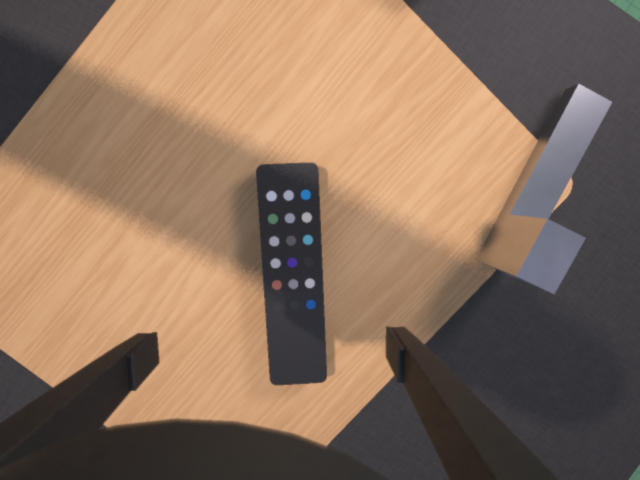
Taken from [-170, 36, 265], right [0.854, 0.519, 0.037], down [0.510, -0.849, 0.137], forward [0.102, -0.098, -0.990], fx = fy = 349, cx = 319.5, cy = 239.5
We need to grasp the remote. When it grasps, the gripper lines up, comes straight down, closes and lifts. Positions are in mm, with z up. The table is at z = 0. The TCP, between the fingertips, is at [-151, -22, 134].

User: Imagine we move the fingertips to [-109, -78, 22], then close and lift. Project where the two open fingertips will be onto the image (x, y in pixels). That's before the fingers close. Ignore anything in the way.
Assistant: [237, 370] and [357, 366]

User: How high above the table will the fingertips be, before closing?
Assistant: 22 mm

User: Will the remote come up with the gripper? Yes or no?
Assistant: No
